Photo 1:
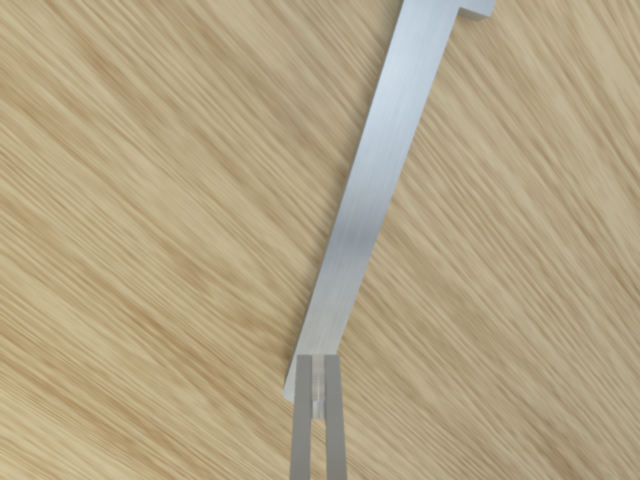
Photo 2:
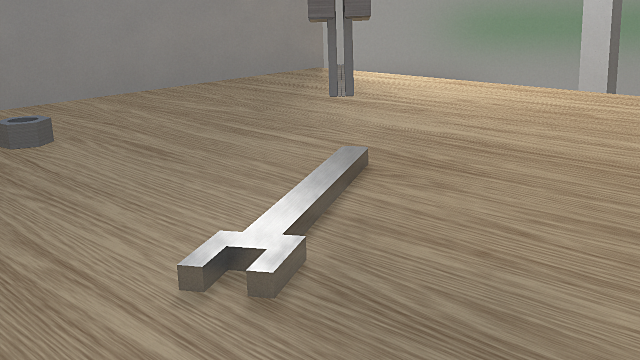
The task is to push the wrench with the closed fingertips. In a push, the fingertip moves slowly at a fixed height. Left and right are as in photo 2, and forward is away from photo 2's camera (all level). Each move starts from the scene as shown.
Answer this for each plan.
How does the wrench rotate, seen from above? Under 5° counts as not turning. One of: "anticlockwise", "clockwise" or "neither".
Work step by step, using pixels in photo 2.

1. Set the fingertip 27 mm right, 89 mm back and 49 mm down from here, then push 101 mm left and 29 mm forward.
Center of mass: (301, 206)
Path: (401, 218) to (210, 207)
Looking along the push, its line passes 12 mm left of the center of mass.
Pushing on the left turns it clockwise.
Answer: clockwise

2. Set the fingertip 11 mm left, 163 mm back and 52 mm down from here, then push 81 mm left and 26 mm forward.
Center of mass: (301, 206)
Path: (328, 282) to (147, 265)
Looking along the push, its line passes 93 mm left of the center of mass.
Pushing on the left turns it clockwise.
Answer: clockwise

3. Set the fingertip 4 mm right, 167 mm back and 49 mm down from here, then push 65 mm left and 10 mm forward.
Center of mass: (301, 206)
Path: (367, 278) to (211, 274)
Looking along the push, its line passes 100 mm left of the center of mass.
Pushing on the left turns it clockwise.
Answer: clockwise
